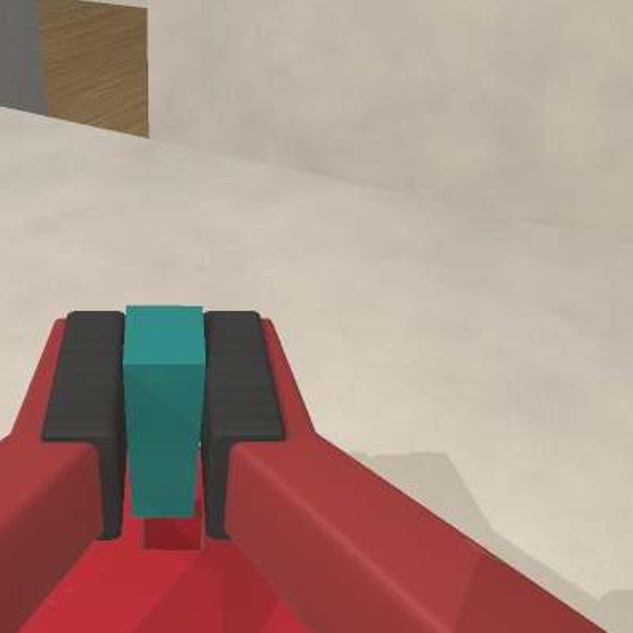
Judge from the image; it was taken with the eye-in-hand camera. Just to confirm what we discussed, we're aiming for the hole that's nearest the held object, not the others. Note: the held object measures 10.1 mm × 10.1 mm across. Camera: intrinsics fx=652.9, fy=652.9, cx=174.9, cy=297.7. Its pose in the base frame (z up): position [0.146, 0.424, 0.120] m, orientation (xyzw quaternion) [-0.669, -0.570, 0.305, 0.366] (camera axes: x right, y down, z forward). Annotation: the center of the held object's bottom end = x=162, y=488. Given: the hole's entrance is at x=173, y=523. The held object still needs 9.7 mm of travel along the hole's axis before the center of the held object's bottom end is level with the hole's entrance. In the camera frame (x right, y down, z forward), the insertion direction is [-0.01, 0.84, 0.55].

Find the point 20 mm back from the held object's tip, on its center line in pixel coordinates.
x=163, y=419
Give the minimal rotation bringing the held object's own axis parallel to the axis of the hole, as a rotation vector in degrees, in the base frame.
[-1, -11, 0]
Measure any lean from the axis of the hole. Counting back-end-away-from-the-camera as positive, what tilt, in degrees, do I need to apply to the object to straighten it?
11 degrees
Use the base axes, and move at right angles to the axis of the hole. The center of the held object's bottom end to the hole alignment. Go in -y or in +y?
+y
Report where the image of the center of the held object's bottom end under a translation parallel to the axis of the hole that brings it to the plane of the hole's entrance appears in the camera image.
x=162, y=526
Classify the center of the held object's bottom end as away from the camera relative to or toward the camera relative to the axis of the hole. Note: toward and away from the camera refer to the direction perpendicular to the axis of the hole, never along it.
Toward
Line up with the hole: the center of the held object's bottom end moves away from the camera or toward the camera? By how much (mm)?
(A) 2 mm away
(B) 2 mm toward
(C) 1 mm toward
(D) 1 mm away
D
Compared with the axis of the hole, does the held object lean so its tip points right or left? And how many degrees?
1 degree left
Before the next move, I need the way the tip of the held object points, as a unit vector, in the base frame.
[-0.19, 0.02, -0.98]
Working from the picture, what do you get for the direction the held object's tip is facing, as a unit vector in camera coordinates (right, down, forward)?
[-0.02, 0.72, 0.70]
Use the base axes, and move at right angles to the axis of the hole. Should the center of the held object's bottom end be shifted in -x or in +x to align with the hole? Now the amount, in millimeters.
0 mm
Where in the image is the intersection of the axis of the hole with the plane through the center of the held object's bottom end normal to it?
x=173, y=485
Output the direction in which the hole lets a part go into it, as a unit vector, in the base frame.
[0.00, 0.00, -1.00]
